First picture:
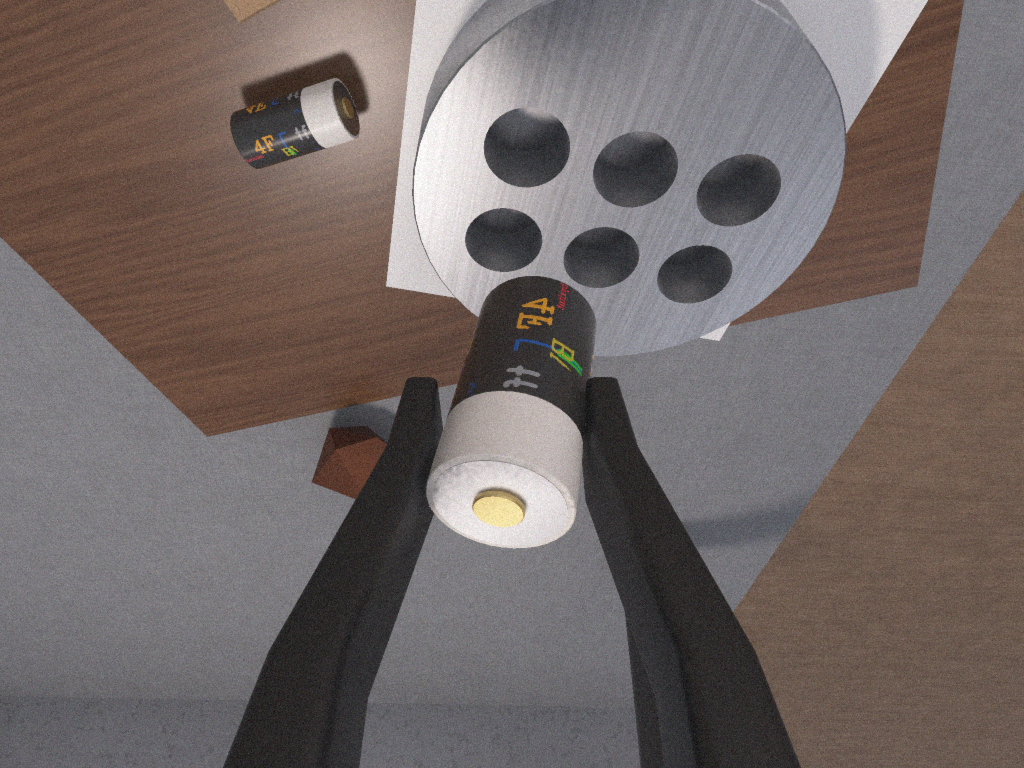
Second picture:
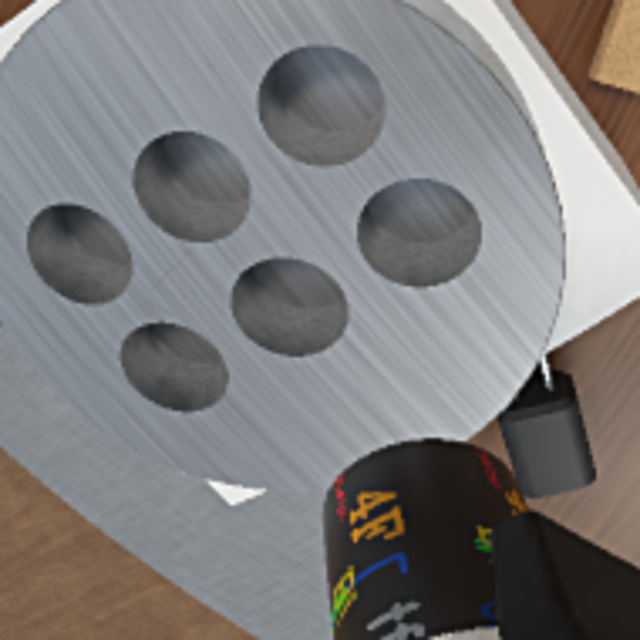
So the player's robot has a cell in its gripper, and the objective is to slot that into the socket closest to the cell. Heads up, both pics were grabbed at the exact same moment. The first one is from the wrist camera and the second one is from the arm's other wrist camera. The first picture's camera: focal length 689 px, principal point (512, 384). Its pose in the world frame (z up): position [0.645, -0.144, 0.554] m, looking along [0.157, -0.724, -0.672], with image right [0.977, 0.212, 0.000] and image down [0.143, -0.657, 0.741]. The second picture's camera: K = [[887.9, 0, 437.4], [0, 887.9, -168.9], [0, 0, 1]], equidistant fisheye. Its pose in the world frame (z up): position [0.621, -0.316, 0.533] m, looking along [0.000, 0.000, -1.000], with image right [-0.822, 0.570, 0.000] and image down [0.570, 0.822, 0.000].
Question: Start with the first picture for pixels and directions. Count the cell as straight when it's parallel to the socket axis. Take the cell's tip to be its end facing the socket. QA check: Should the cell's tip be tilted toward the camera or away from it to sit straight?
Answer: The tip should be tilted 4.5° toward the camera.
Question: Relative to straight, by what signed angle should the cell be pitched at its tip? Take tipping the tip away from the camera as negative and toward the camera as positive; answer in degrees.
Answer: +4.5°
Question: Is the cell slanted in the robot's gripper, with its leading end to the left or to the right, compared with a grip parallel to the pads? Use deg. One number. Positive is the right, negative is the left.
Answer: 9.0
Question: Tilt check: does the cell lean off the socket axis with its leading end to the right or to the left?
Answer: right
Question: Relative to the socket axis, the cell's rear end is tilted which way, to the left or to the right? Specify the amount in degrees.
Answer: 8.8° left
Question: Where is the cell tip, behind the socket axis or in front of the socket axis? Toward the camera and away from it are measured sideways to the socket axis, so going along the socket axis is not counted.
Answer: in front
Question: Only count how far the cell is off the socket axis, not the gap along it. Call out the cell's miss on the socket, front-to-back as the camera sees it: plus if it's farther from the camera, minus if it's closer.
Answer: -3.5 mm
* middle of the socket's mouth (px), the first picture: (526, 149)
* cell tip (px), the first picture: (537, 323)
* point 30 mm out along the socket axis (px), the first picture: (528, 204)
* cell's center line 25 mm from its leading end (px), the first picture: (521, 402)
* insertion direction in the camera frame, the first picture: [0.00, -0.74, 0.67]
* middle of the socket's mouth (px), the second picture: (419, 234)
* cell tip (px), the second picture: (422, 511)
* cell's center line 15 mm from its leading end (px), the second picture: (440, 584)
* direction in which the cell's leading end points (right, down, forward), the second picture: [-0.16, 0.07, 0.99]
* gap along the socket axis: 82.1 mm
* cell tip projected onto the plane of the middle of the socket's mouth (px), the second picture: (428, 248)
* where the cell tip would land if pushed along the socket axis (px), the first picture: (530, 138)
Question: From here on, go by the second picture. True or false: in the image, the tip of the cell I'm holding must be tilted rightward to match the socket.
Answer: True
